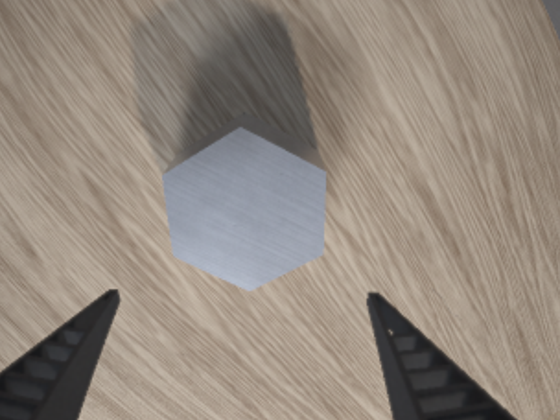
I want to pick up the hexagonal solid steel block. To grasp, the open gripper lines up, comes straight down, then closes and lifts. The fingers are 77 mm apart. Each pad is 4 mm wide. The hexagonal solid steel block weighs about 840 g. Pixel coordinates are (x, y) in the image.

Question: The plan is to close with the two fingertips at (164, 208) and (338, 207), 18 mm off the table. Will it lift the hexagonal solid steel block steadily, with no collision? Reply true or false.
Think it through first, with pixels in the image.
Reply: Way in: clear.
The fingers overlap it by 9 mm from their tips.
Width at the pads: 66 mm
Once gripped, the pads press on it head-on.
Weight: about 840 g
Center of mass: (246, 203), 1 mm horizontally from the middle of where it's gripped
The pads can hold that.
Answer: true
